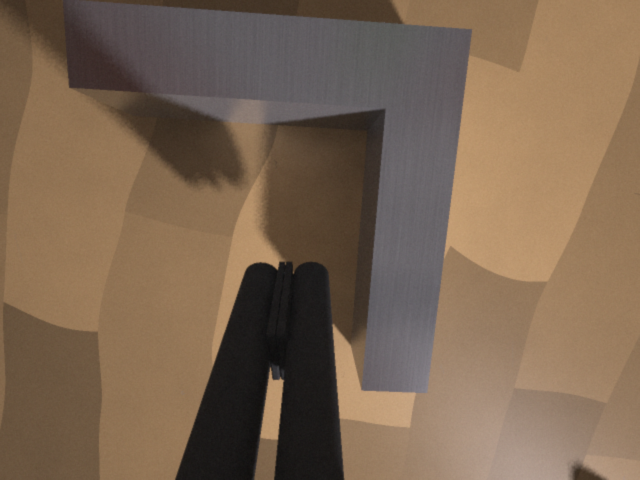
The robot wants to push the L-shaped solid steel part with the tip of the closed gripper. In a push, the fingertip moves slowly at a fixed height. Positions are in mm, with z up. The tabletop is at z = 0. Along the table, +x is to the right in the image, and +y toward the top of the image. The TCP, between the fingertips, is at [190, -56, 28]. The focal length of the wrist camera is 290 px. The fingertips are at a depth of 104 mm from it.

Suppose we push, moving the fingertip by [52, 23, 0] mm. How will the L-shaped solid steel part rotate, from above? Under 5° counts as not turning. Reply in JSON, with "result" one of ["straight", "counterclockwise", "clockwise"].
{"result": "counterclockwise"}

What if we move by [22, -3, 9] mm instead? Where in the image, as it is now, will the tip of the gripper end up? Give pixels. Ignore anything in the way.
[352, 298]

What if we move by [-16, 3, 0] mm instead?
[241, 273]
